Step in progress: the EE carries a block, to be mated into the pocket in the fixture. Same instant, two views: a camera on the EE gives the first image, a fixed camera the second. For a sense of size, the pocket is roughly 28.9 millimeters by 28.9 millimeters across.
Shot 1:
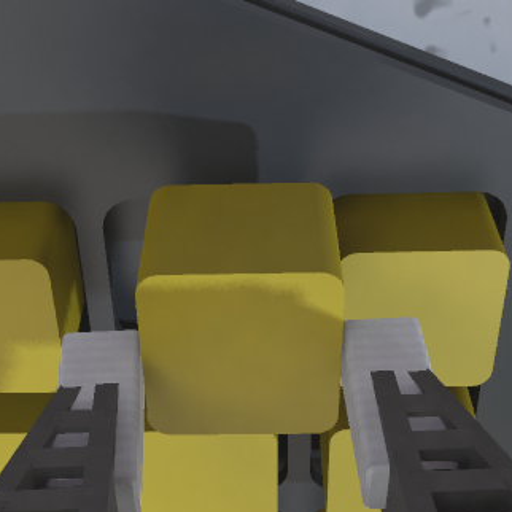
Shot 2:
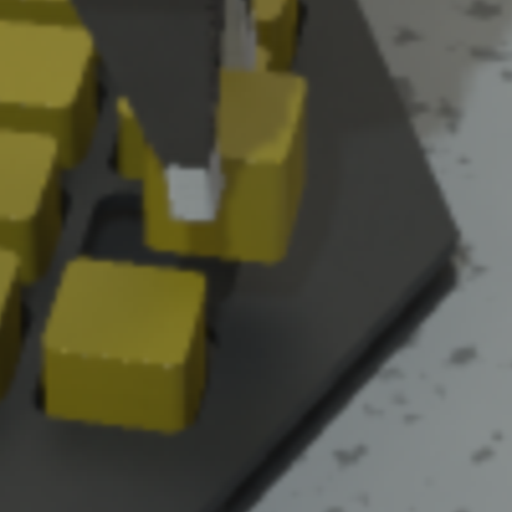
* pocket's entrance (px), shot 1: [198, 278]
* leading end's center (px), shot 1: [242, 263]
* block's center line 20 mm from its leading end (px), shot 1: [241, 348]
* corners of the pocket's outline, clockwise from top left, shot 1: [99, 200], [290, 195], [288, 350], [118, 352]
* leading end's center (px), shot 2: [224, 212]
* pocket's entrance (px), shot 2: [161, 248]
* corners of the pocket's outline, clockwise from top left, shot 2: [98, 189], [255, 207], [227, 309], [66, 290]
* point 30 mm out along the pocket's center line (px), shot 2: [160, 116]
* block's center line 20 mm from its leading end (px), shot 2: [225, 122]
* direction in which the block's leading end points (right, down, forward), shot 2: [0.09, 0.78, 0.62]
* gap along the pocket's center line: 16.1 mm
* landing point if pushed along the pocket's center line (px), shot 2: [224, 282]
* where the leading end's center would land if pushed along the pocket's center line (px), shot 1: [242, 207]
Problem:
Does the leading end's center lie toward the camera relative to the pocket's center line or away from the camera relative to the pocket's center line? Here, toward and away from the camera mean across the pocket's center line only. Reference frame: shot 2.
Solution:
toward
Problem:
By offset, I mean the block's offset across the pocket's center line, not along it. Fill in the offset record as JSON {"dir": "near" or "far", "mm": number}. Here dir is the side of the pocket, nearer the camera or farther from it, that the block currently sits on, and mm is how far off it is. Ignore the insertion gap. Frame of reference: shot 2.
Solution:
{"dir": "near", "mm": 9.4}
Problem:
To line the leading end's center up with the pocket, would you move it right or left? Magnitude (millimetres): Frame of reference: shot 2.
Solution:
left, 11.1 mm
